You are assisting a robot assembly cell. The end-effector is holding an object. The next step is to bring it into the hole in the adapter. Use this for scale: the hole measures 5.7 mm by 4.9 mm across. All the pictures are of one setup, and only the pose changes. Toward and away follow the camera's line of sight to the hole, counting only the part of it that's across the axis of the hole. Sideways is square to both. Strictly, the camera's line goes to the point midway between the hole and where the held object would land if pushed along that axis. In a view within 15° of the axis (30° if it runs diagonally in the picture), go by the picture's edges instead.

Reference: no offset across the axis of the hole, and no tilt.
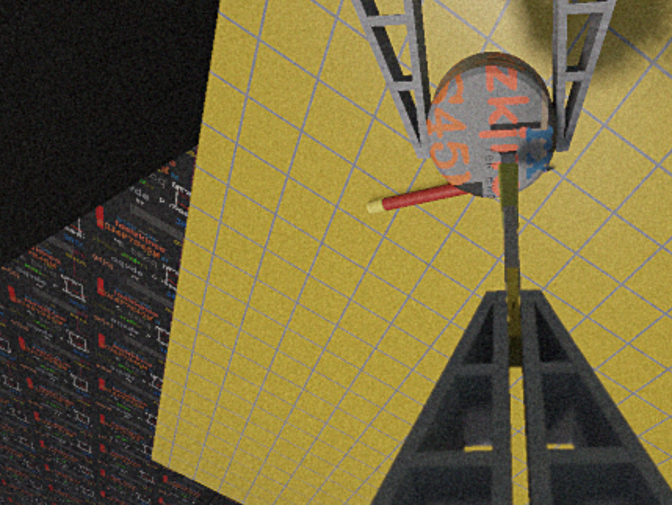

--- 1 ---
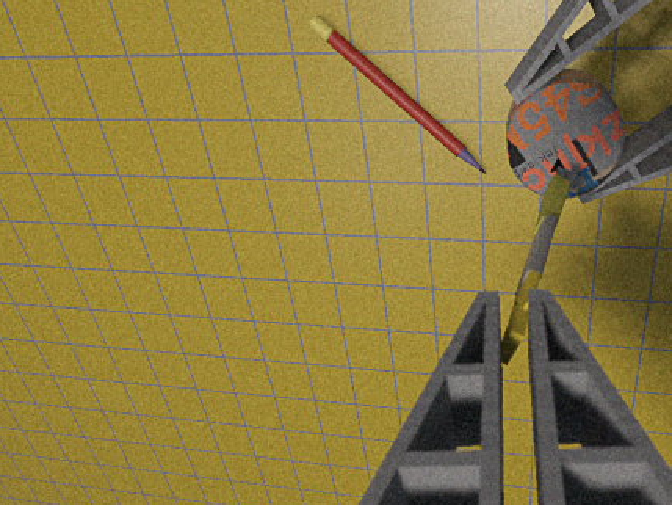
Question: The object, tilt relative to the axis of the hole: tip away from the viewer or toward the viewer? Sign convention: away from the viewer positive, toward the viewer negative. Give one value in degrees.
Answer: 7
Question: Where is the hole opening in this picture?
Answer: [558, 166]
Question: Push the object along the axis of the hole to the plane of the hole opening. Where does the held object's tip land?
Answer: [557, 148]
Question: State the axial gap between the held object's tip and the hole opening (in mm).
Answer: 20.5

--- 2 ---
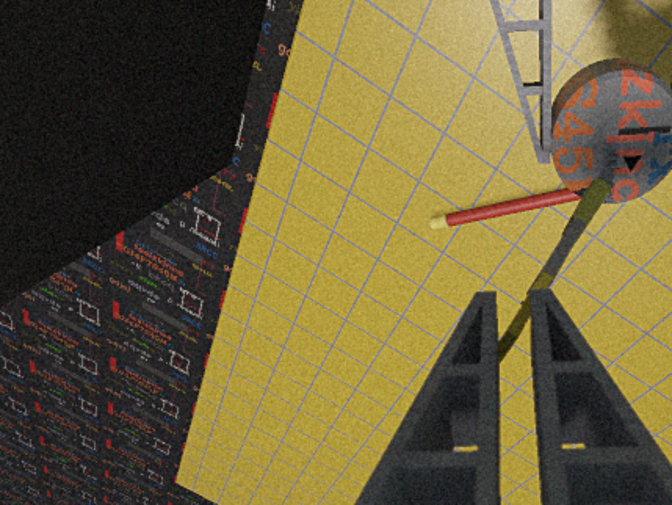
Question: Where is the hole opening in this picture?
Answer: [631, 161]
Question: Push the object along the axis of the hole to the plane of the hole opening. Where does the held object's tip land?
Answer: [604, 170]
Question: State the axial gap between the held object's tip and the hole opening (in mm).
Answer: 4.2

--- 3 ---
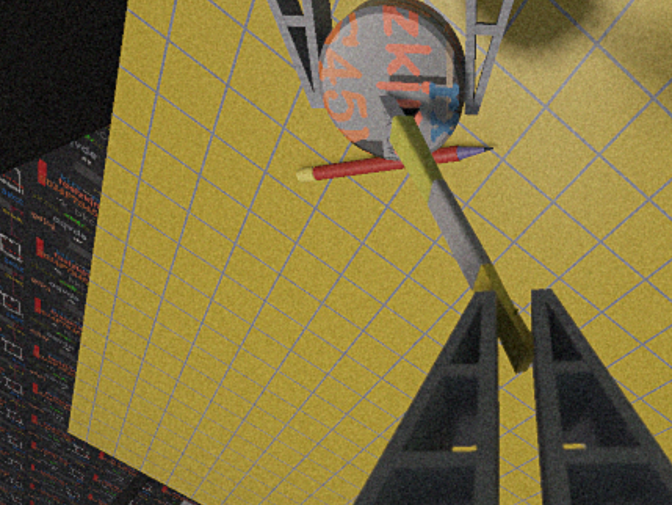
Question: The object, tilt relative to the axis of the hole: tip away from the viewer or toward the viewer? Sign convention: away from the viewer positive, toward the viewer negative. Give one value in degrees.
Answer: -1
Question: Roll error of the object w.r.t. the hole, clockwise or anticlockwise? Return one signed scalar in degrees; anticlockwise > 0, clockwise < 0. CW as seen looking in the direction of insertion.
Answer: -11
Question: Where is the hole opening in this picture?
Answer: [409, 113]
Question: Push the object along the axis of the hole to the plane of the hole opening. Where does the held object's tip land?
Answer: [387, 97]
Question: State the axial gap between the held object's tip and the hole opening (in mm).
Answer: 2.4

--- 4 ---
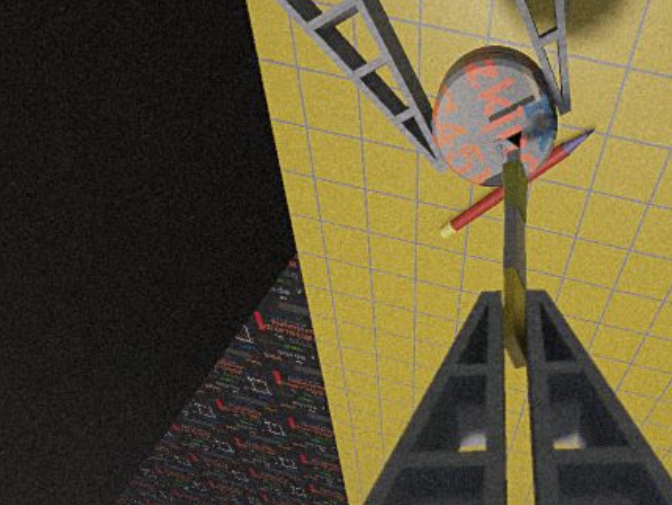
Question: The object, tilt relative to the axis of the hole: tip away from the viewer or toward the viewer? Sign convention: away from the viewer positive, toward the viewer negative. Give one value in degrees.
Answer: -1
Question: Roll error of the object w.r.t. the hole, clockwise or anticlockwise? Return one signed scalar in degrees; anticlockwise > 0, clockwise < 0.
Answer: -5
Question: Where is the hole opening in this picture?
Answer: [515, 139]
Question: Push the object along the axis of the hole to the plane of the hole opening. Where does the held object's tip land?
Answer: [514, 142]
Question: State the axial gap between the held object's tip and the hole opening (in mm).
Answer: 9.2

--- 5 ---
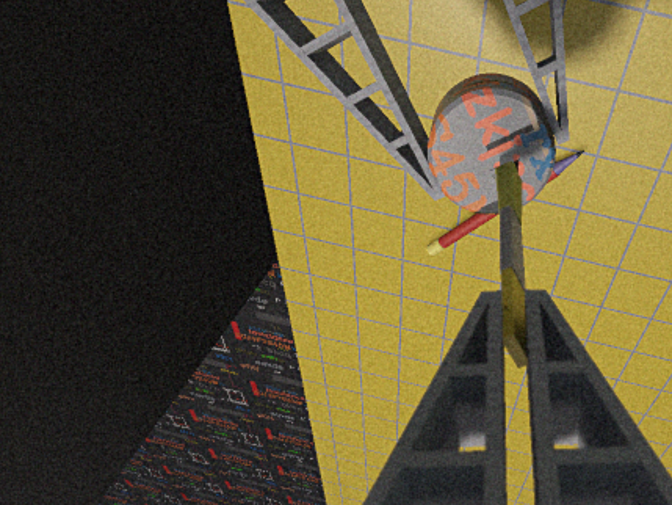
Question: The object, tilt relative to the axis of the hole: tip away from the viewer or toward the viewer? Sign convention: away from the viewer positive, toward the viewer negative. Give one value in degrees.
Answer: 0
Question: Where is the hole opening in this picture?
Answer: [513, 167]
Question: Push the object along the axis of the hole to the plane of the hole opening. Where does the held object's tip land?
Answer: [507, 156]
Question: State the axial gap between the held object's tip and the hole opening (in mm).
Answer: 0.2

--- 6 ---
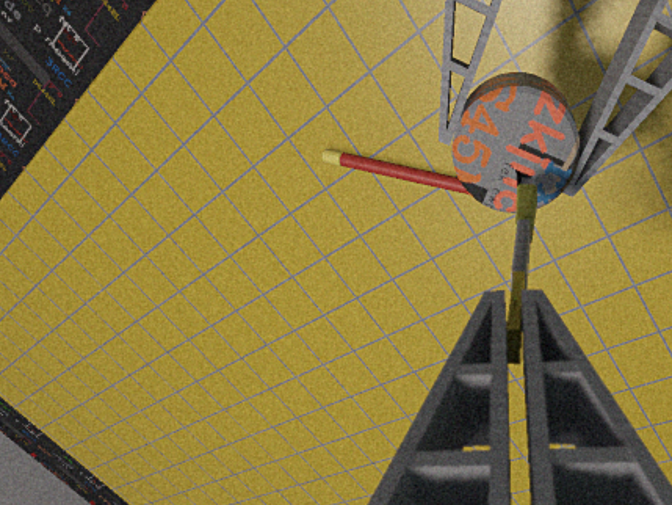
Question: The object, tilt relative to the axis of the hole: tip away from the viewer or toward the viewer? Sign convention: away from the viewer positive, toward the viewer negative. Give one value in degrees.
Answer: 4
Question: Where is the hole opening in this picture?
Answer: [521, 177]
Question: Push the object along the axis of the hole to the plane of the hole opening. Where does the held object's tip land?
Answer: [528, 180]
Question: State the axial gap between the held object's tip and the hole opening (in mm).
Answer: 1.3

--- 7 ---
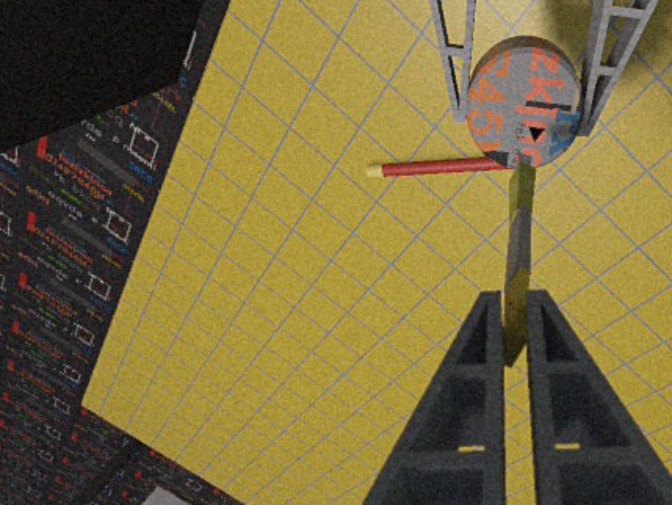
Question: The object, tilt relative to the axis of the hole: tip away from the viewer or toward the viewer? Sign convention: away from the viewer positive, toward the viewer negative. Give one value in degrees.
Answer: 1
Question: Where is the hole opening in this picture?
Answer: [536, 132]
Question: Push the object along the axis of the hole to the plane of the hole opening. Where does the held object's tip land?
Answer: [520, 130]
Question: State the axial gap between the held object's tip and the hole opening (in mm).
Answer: 24.5
